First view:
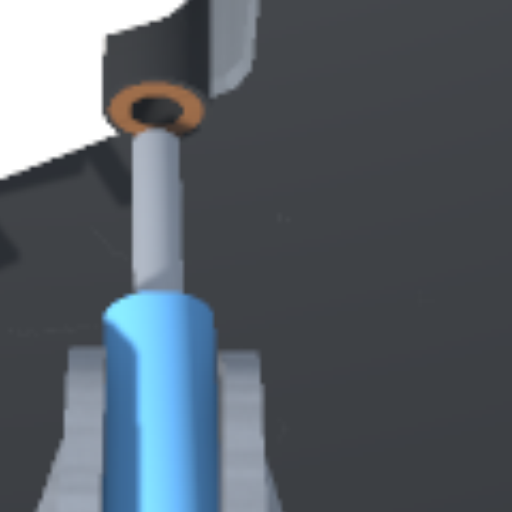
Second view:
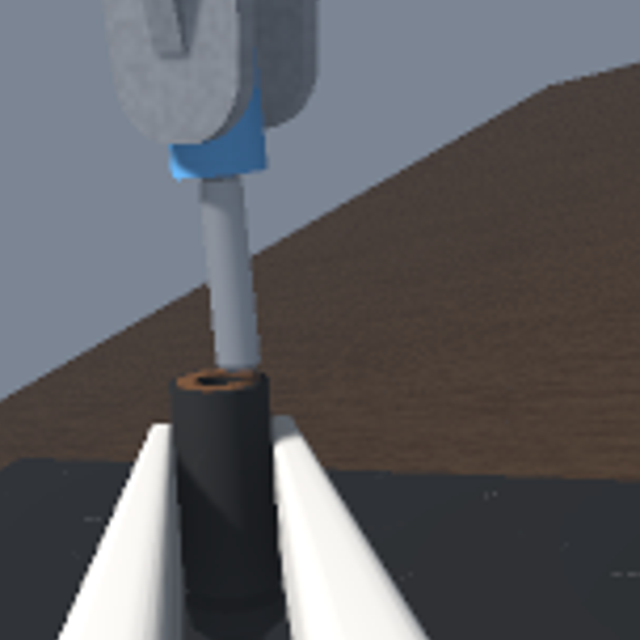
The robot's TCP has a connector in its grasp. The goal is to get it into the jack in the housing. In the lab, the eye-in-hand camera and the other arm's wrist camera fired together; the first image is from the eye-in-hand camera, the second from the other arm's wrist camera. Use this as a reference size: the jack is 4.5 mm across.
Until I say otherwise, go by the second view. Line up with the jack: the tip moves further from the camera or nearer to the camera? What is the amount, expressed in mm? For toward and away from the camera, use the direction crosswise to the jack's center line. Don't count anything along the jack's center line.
further, 1.2 mm
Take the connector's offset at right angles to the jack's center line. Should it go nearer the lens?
No
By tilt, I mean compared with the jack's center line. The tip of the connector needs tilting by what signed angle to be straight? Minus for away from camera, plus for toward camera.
-3°
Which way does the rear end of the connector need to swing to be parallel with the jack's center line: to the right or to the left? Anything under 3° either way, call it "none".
none
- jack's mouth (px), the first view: [156, 110]
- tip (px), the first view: [155, 138]
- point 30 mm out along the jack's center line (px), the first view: [150, 437]
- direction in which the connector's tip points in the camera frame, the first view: [-0.02, -0.87, 0.50]
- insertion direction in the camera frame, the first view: [0.01, -0.89, 0.45]
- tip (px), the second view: [239, 368]
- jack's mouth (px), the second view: [218, 380]
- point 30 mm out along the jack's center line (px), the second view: [195, 55]
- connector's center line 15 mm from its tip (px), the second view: [223, 206]
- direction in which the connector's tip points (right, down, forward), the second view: [0.10, 0.99, 0.05]
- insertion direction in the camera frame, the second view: [0.07, 0.99, 0.10]
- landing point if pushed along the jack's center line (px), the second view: [240, 382]
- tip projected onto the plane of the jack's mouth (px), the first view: [155, 126]
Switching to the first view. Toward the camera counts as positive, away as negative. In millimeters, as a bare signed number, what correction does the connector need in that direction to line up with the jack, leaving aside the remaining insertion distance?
2.4
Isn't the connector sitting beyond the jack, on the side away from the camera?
Yes
